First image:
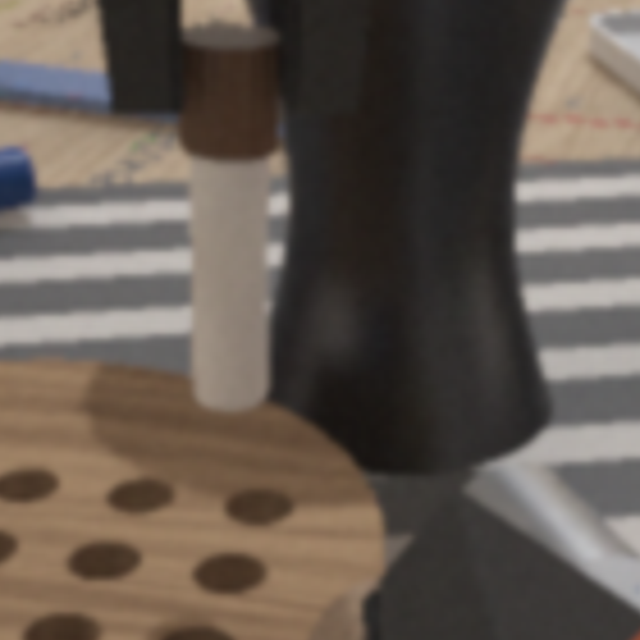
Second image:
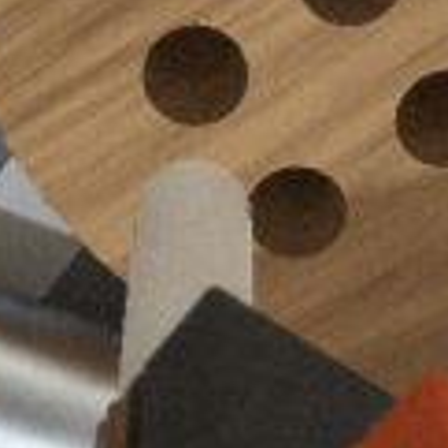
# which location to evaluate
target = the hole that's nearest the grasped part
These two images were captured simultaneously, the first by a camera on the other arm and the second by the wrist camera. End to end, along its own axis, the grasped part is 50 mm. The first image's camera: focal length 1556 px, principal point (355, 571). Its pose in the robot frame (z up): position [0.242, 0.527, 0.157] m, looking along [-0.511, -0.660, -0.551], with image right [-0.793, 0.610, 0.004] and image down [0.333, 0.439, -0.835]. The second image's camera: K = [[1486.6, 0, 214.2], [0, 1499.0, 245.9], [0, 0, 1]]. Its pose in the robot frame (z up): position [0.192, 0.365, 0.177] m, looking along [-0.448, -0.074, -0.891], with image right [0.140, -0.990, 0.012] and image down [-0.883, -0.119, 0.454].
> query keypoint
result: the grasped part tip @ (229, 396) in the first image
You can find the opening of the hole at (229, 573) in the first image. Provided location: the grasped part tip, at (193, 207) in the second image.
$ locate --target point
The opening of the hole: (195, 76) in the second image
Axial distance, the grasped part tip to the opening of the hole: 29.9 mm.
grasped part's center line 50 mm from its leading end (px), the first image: (229, 38)
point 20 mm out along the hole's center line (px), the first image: (224, 459)
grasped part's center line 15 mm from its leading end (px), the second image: (190, 292)
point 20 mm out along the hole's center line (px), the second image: (195, 149)
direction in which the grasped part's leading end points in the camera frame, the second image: [0.00, -0.49, 0.87]
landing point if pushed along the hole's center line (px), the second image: (193, 88)
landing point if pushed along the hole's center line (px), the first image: (237, 570)
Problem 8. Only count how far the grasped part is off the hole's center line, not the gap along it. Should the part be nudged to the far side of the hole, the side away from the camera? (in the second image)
No
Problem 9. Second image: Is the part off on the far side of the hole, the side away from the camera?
Yes
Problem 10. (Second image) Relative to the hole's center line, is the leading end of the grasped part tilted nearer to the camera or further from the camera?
nearer
